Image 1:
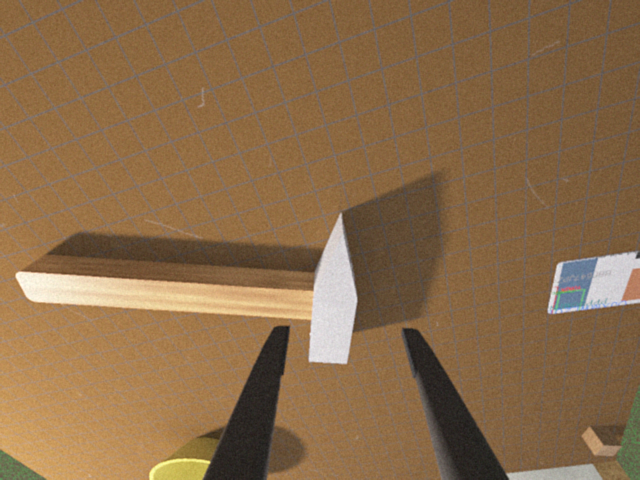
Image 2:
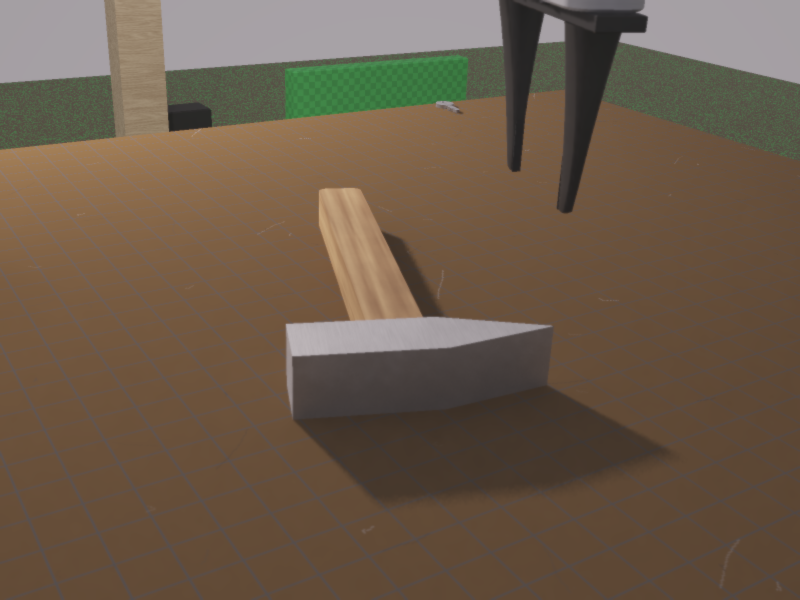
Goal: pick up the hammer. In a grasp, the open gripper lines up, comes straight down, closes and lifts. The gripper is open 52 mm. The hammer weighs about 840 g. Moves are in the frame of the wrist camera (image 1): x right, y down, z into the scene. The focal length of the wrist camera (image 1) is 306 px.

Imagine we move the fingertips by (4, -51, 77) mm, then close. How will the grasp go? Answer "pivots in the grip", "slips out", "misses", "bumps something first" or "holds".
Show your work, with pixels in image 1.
Open fingertips: (306, 226) and (379, 227)
Their height above the table: 7 mm
Way in: clear.
The fingers overlap it by 25 mm from their tips.
Width at the pads: 5 mm
Once gripped, the pads press on it about 15° from head-on.
Weight: about 840 g
Center of mass: (315, 302), 66 mm horizontally from the middle of where it's gripped
That's more twist than the pads can resist.
Answer: pivots in the grip

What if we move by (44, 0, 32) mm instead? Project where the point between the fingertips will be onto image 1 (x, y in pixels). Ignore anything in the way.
(418, 312)

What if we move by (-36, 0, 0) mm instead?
(268, 329)

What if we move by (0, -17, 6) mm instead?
(344, 290)

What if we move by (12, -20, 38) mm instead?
(360, 276)
